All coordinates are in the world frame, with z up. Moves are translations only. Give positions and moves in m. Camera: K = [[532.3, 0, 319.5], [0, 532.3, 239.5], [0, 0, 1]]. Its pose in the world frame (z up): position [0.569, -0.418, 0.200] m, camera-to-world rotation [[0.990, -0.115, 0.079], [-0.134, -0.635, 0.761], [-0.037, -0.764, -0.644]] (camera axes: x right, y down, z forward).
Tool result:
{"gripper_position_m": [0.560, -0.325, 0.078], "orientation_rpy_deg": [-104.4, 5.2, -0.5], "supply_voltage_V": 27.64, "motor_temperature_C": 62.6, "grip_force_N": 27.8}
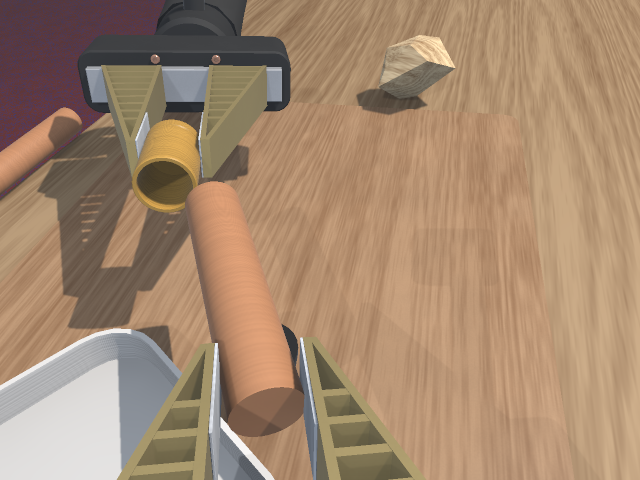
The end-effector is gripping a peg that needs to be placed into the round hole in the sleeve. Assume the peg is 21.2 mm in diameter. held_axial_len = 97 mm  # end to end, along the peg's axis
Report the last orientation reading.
[-104.4, 5.2, -0.5]

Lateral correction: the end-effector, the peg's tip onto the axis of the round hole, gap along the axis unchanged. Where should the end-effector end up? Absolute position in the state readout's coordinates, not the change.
[0.542, -0.324, 0.085]
